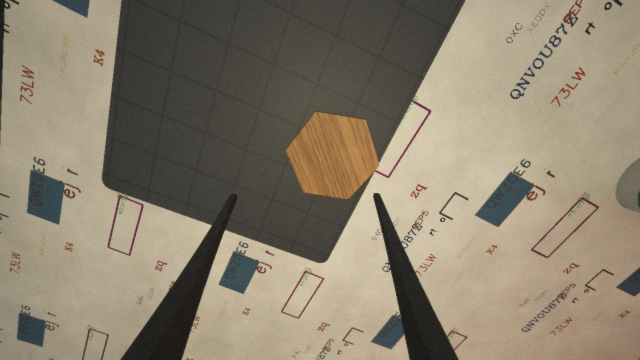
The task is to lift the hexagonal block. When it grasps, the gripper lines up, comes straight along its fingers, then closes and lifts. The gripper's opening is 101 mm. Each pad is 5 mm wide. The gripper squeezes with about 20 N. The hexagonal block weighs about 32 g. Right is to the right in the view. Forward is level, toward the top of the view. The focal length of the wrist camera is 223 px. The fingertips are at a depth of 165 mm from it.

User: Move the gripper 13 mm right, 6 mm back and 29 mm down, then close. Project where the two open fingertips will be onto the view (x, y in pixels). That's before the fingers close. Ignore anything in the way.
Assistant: (265, 189) and (381, 188)

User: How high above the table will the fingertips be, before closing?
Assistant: 8 mm

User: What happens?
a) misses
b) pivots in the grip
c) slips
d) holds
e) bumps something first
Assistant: c
